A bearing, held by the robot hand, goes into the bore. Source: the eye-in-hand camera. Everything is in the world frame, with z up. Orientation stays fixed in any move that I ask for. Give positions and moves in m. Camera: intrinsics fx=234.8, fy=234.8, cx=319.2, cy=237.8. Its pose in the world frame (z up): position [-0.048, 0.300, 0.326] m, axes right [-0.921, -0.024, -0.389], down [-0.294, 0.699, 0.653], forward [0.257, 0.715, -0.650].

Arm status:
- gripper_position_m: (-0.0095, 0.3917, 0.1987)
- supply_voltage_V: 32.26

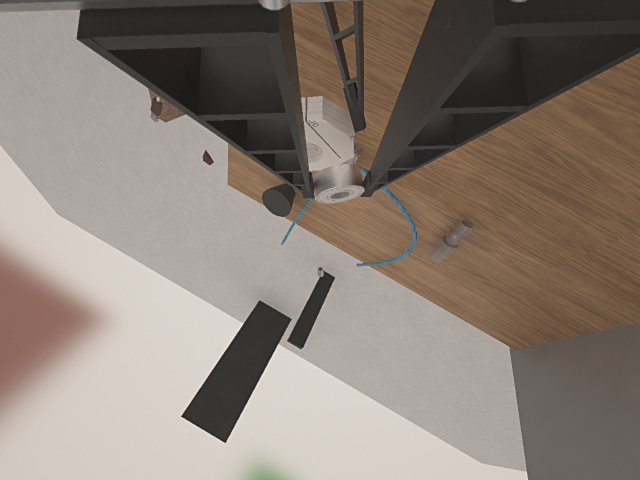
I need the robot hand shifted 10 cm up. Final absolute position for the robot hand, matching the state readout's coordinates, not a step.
(-0.0095, 0.3917, 0.2987)
